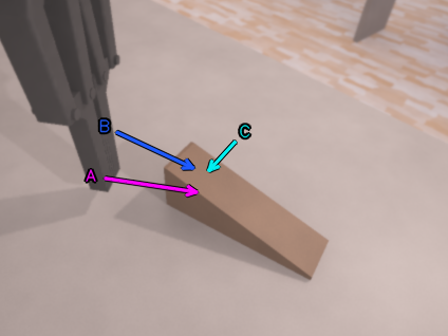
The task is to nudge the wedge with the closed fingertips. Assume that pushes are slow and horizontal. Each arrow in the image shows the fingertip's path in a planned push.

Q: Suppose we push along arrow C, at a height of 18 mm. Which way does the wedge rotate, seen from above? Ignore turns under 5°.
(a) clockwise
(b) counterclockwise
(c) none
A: b
